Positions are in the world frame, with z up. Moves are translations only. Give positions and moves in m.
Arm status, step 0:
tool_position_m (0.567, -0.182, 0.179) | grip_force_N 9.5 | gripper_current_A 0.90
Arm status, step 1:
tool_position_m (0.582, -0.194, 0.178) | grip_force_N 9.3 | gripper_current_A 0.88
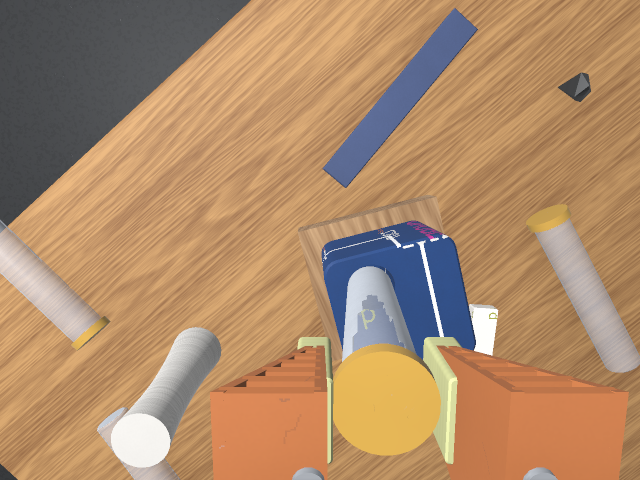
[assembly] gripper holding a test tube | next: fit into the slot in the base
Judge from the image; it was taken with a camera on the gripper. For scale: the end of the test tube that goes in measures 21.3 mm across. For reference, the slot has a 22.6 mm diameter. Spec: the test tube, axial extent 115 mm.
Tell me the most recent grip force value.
9.3 N
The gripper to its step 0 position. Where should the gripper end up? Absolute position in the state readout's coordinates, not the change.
(0.567, -0.182, 0.179)
